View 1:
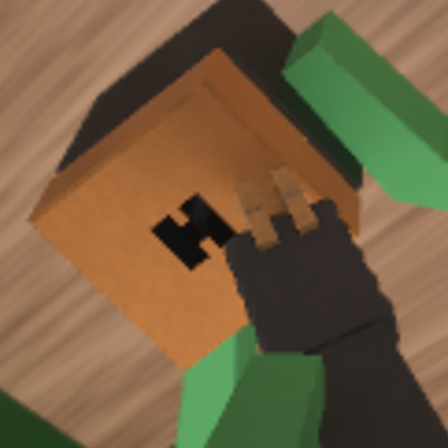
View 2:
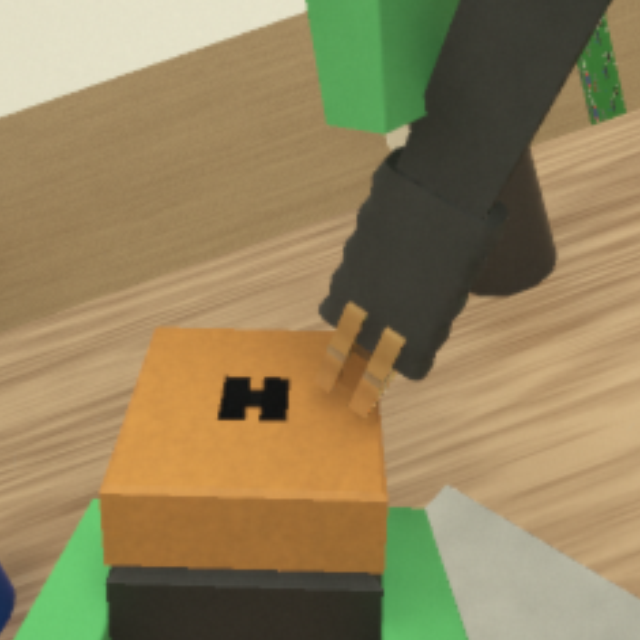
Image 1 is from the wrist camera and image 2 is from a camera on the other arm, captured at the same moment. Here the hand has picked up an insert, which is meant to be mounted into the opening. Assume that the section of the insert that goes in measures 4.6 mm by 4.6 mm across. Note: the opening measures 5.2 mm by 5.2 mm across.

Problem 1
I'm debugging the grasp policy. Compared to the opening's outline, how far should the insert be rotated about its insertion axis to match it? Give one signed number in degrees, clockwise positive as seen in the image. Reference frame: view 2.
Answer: -29°

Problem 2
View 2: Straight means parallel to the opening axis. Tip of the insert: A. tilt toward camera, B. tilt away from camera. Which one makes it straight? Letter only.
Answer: A

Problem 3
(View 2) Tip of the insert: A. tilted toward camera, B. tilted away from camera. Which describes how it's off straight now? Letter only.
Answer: B

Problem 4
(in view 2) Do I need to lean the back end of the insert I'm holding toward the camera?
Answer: No.

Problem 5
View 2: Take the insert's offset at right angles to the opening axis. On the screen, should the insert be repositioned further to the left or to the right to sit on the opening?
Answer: It should be repositioned further to the left.

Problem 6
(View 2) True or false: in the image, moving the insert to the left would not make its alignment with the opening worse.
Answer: True

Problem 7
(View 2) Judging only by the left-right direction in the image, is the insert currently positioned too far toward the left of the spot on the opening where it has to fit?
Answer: No

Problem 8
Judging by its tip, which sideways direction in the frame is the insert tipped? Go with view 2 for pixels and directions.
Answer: Left

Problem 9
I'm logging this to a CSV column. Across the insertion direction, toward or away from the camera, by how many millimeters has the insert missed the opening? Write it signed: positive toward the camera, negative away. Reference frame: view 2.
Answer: 1

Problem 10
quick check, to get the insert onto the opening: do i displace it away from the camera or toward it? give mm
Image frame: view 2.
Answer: away from the camera, 1 mm

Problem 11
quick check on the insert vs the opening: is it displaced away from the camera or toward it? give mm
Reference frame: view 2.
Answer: toward the camera, 1 mm
